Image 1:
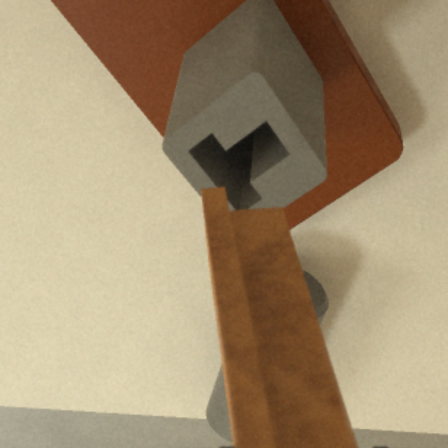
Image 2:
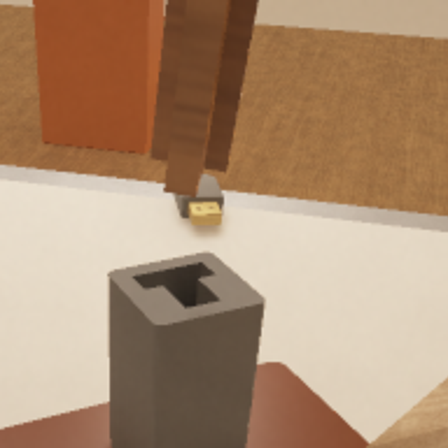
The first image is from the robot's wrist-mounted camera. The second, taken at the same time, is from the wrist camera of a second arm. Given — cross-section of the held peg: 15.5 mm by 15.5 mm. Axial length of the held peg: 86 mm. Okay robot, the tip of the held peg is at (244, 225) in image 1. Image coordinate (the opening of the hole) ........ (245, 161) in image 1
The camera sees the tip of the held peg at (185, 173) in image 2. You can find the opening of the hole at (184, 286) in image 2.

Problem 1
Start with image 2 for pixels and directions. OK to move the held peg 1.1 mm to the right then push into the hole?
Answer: No. Swing the held peg's tail end 5.1° to the left and 9.2° further from the camera, pivoting on its tip. Turn it 34.6° anticlockwise, as seen from its tail end. Then make that move, and guide it straight in.
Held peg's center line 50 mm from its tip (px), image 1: (275, 368)
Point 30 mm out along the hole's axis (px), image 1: (238, 237)
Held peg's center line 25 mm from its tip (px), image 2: (205, 36)
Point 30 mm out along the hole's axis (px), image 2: (193, 140)
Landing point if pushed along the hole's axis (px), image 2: (179, 287)
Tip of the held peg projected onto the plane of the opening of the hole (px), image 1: (249, 166)
